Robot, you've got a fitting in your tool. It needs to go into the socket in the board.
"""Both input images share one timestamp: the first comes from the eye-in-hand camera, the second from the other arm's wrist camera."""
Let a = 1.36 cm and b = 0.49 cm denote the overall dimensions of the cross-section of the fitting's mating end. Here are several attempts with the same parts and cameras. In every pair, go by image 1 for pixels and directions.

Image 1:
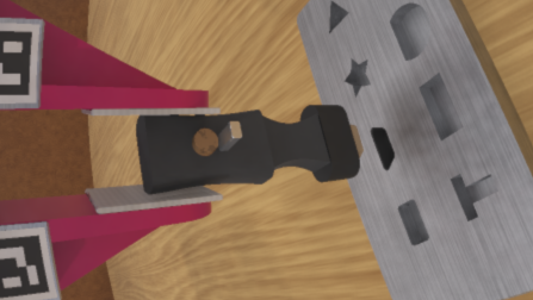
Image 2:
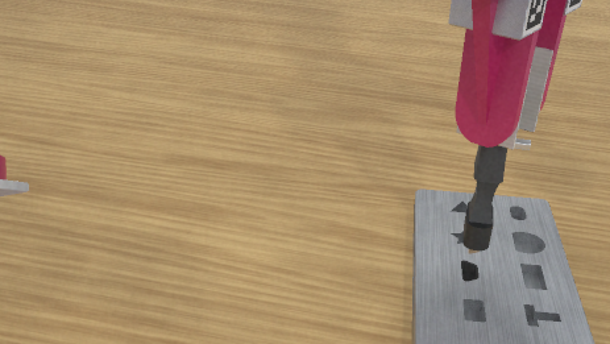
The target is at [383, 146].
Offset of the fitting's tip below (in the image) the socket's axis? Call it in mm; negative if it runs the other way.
-2.5
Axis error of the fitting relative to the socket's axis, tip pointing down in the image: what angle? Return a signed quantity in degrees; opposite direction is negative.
0
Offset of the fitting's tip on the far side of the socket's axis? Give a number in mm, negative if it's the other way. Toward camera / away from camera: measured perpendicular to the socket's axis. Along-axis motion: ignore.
+0.9
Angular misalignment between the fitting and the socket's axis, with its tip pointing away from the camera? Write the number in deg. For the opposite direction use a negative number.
0
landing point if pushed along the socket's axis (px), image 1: [381, 138]

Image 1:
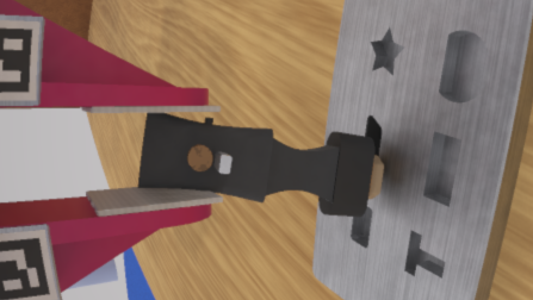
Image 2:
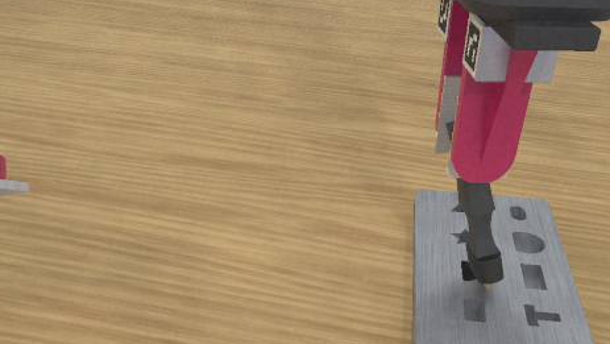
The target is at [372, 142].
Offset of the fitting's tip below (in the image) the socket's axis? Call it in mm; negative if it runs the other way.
+11.2
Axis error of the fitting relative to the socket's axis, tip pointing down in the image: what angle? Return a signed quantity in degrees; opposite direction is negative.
+12
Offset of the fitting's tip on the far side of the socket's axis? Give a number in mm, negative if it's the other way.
-2.8
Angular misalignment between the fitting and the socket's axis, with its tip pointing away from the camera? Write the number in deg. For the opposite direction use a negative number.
-13
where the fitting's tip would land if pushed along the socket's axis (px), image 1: [382, 177]

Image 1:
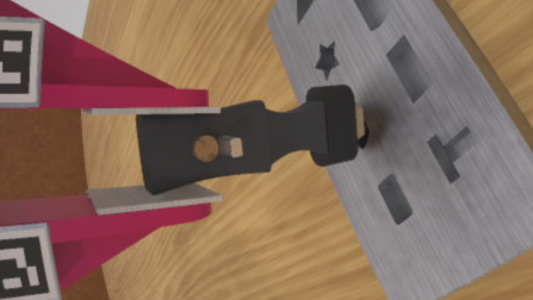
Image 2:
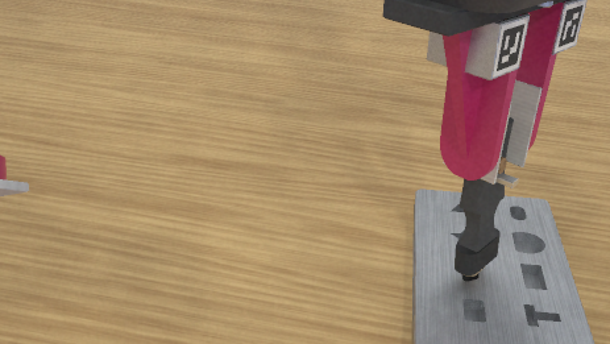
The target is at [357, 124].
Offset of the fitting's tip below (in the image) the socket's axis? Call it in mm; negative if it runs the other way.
-1.2
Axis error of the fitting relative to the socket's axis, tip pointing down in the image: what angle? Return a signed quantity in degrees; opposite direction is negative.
-6
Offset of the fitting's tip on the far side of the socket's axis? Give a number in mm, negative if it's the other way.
-1.8
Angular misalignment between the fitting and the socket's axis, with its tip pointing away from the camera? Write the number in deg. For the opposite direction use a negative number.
-2
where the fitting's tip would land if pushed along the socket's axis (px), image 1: [361, 120]

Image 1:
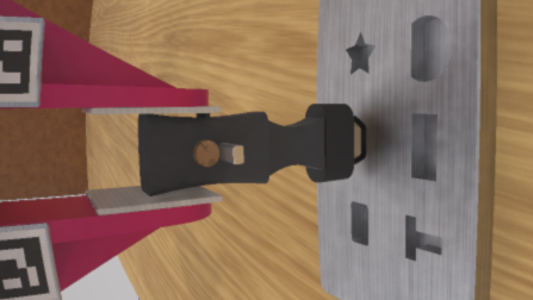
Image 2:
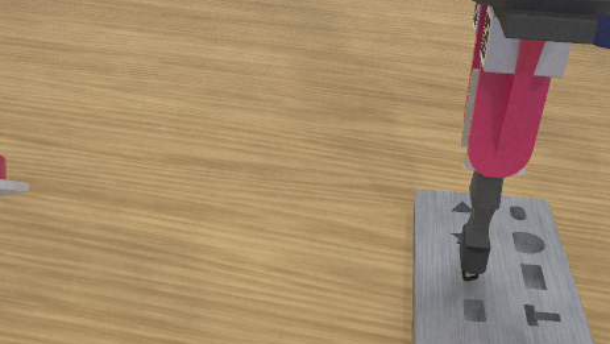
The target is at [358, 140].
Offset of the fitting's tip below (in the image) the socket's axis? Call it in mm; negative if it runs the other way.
-0.1
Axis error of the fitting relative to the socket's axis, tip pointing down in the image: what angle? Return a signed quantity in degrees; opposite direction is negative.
0
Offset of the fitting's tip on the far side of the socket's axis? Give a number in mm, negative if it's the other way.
0.0
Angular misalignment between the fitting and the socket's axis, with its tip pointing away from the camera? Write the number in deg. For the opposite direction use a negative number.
0
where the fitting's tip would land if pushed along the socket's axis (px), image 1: [358, 140]
